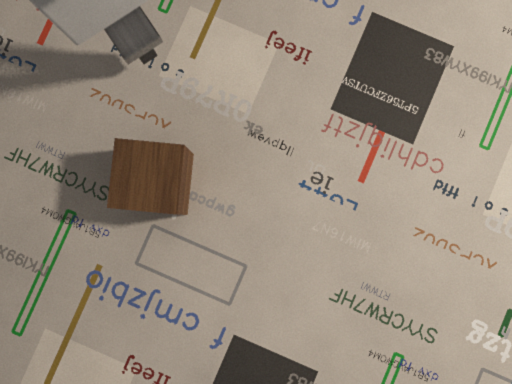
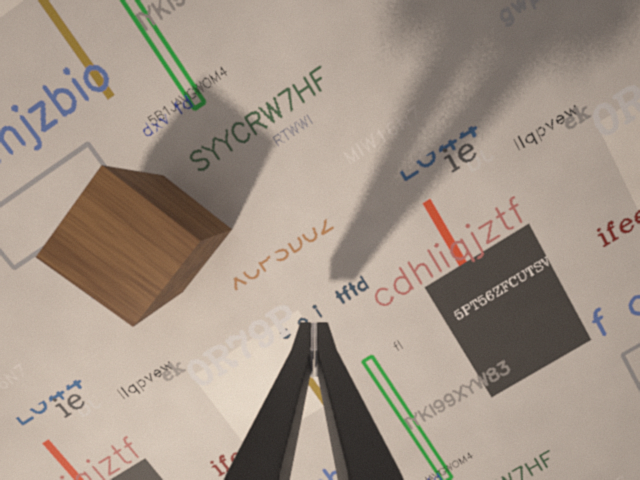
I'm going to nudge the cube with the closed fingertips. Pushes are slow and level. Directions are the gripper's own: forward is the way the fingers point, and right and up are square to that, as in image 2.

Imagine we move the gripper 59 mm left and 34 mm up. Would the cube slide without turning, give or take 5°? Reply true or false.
true
